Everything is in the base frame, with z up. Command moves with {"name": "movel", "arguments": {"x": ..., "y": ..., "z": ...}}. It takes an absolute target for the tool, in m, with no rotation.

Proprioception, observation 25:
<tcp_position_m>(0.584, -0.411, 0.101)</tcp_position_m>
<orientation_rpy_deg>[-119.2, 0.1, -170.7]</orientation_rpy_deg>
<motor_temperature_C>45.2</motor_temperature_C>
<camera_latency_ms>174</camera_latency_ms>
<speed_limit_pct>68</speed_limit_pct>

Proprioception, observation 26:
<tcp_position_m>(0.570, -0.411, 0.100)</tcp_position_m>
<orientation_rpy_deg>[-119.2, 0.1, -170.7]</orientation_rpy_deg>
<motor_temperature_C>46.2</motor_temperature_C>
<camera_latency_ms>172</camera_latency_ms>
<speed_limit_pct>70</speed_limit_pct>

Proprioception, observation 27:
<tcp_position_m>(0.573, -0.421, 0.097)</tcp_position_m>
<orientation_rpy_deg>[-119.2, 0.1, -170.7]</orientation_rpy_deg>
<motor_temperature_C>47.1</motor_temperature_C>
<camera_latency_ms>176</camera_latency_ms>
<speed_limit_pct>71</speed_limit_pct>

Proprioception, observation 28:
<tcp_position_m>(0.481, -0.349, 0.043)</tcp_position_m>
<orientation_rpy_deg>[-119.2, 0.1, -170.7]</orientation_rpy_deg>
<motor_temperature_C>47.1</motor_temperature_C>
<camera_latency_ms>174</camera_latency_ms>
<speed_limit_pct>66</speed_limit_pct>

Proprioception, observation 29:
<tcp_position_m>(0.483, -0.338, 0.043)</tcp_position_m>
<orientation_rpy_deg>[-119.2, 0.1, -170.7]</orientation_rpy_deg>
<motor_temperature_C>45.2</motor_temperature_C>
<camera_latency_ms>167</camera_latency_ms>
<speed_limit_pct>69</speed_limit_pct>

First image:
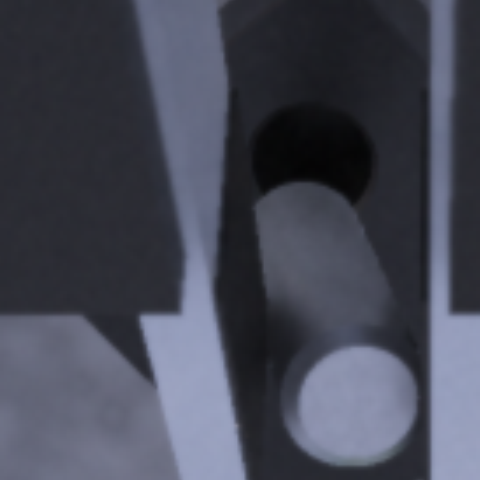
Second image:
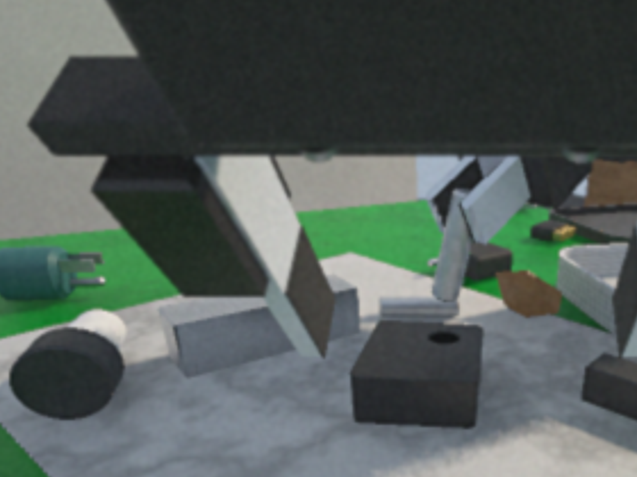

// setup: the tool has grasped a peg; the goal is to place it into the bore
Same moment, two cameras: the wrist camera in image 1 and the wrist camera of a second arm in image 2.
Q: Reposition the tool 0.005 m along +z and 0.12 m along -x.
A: {"name": "movel", "arguments": {"x": 0.363, "y": -0.338, "z": 0.048}}

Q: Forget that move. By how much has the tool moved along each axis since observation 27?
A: (-0.090, 0.083, -0.054)
